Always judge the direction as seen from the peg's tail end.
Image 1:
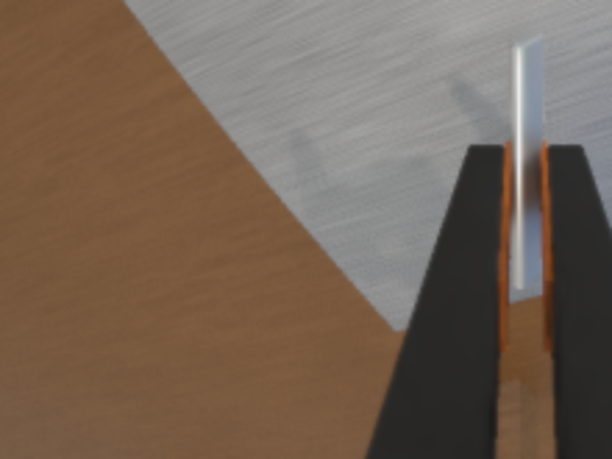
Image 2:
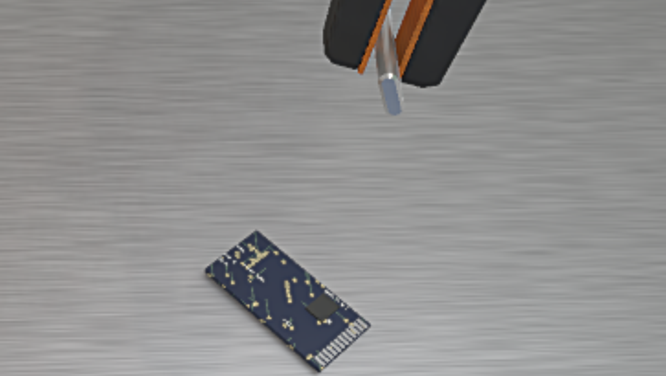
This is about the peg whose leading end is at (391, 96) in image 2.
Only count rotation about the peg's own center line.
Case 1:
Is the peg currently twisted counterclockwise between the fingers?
no
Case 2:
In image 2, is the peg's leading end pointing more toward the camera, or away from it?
toward
